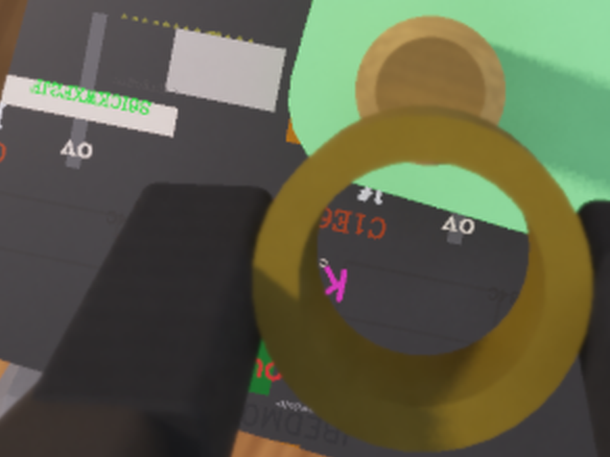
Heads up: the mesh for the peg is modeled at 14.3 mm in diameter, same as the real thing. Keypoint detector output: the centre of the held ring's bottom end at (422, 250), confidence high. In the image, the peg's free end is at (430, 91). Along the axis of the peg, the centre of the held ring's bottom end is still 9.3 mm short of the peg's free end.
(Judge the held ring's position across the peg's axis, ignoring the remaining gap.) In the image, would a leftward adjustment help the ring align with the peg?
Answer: No
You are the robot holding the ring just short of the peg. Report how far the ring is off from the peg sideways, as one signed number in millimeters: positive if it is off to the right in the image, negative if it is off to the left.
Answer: -0.6 mm
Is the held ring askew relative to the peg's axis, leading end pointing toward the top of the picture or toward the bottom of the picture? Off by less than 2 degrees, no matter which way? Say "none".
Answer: none
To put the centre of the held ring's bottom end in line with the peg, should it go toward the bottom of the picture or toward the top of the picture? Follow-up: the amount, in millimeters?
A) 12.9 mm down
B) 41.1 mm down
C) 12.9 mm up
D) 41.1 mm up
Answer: C
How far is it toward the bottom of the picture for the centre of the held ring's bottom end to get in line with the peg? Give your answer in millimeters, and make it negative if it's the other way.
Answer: -12.9
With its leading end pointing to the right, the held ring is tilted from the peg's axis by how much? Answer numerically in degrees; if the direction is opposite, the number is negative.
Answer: 0
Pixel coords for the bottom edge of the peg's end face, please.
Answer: (430, 146)
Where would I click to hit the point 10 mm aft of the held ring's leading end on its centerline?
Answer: (421, 277)
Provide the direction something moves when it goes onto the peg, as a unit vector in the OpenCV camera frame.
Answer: [0.03, -0.04, 1.00]
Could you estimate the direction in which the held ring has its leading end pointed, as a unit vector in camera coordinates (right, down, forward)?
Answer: [0.03, -0.04, 1.00]
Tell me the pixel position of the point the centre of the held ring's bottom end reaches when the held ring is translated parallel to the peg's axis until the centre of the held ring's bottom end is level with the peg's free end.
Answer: (423, 230)
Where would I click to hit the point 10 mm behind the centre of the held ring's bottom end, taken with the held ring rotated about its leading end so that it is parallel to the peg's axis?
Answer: (421, 277)
